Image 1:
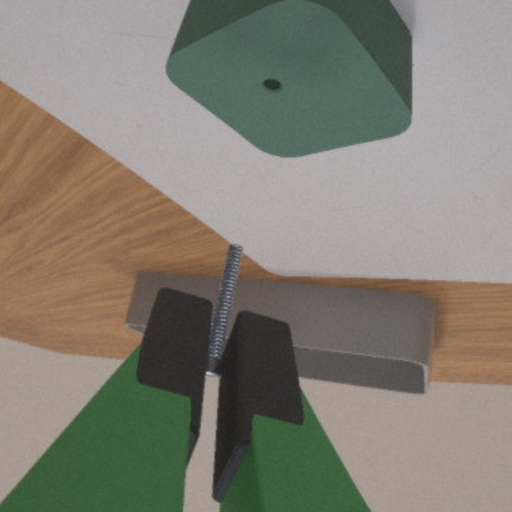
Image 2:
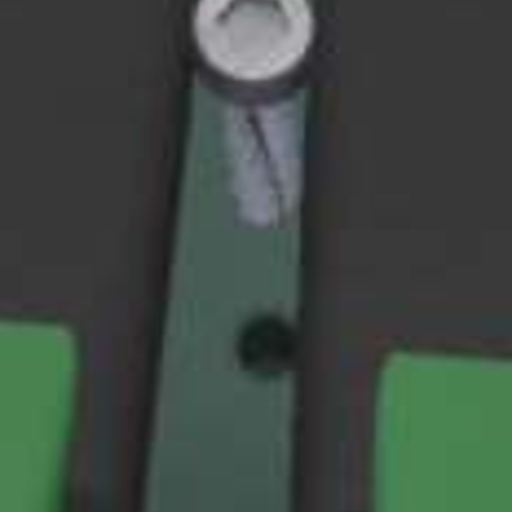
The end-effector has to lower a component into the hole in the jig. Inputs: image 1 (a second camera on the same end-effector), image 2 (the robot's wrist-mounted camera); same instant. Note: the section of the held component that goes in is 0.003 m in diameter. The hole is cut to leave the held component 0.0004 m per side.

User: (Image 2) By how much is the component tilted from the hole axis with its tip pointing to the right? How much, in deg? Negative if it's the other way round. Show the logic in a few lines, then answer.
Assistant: Tip at (264,192)
20 mm back along its center line: (255,58)
If it were straight, that would be at (255,57)
The difference has a component of 0.2 px to the left
At about 27.19 px/mm, that's 0.2 / 27.19 = 0.0 mm
Its back end leans asin(0.0 / 20) = 0° that way
So: 0
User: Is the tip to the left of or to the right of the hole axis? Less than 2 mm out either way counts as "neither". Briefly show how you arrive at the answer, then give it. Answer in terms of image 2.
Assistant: Tip at (264,192), hole at (268,345)
Gap along the axis ≈ 38.5 mm
Pushed straight in, it lands at (274,349)
Its miss has a component of 6.0 px to the right
Scale that way ≈ 16.42 px/mm
Offset = 6.0 / 16.42 = 0.4 mm
So: neither
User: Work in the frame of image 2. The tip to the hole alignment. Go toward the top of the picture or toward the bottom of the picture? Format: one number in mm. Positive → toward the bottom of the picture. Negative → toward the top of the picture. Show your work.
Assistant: Tip at (264,192), hole at (268,345)
Gap along the axis ≈ 38.5 mm
Pushed straight in, it lands at (274,349)
Its miss has a component of 3.8 px toward the bottom of the picture
Scale that way ≈ 16.36 px/mm
Offset = 3.8 / 16.36 = 0.2 mm
So: -0.2
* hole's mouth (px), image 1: (271,86)
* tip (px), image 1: (236,246)
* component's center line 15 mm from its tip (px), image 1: (219,325)
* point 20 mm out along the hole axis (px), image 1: (255,162)
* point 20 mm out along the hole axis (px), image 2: (263,275)
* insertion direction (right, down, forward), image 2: [0.02, 0.34, 0.94]
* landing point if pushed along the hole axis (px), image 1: (270,85)
